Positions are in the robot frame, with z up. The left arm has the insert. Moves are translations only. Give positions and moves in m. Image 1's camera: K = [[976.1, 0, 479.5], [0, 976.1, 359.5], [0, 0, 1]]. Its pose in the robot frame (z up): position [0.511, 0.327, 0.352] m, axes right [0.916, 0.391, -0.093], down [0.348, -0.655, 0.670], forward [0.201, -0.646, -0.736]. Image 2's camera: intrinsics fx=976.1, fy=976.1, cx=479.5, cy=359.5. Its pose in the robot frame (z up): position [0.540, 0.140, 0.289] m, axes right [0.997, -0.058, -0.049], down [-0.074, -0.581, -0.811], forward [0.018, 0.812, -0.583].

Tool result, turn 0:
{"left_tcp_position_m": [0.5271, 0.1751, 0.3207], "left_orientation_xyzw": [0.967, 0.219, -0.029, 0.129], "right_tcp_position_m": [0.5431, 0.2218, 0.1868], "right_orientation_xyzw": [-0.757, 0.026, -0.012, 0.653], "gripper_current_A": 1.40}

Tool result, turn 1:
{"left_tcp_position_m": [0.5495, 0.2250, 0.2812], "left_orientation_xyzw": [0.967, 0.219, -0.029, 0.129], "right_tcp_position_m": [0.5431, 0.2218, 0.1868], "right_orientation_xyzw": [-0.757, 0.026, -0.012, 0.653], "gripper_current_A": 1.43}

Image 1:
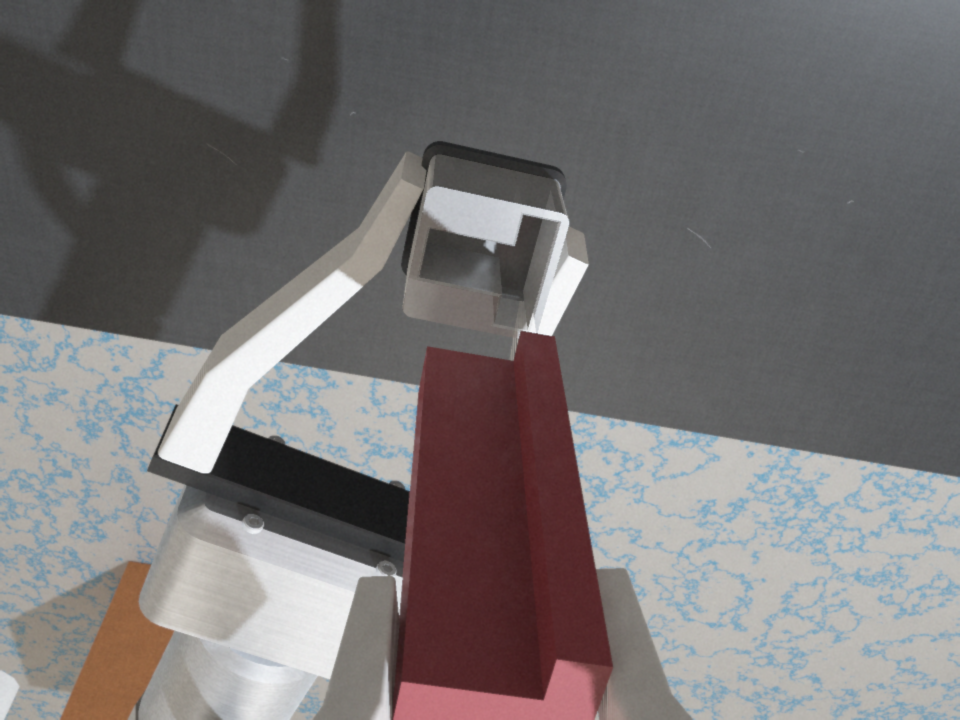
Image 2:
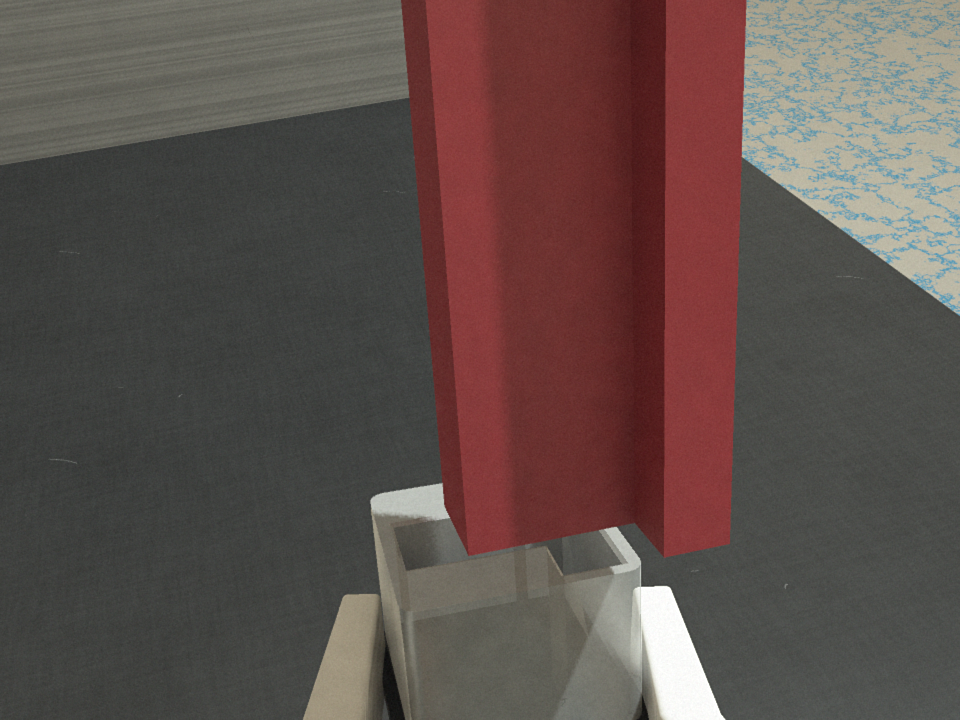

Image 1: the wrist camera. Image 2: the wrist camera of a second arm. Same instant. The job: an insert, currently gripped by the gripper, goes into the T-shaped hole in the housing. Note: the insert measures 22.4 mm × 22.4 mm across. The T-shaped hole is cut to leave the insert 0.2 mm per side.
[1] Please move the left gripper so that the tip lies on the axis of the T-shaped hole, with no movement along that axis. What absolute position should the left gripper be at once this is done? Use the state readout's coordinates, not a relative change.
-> [0.5428, 0.2409, 0.2769]
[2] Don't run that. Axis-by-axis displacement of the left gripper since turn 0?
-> [0.0224, 0.0499, -0.0395]
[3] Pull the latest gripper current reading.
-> 1.43 A
